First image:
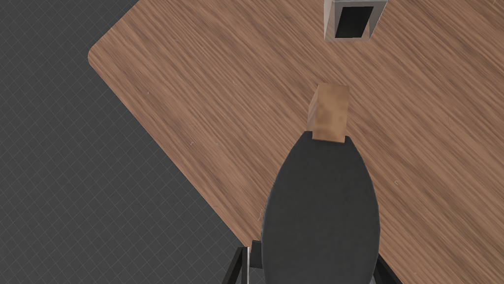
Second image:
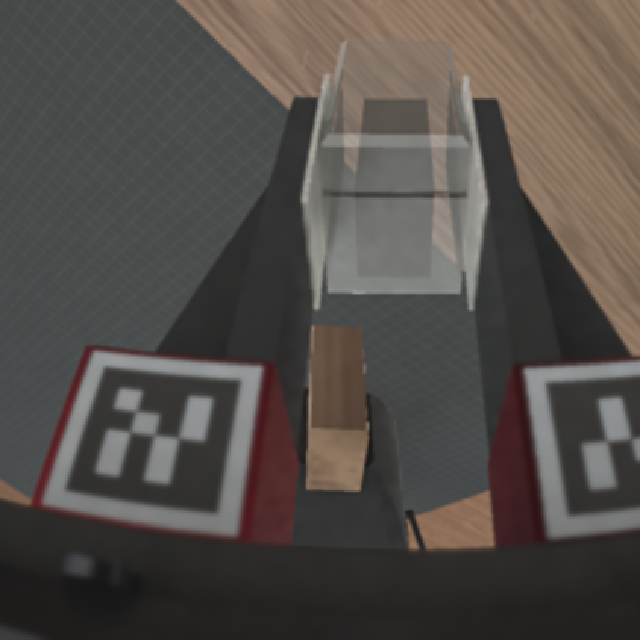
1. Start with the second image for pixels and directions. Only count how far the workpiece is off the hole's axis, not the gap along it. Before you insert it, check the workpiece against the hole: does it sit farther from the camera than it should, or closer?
Closer
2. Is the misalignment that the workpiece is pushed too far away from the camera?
No
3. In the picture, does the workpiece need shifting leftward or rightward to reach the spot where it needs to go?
It needs shifting rightward.
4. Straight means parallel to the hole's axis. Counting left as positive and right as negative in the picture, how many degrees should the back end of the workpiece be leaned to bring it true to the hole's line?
-6°
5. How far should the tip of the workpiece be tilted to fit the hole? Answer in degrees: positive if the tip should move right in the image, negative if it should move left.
-6°
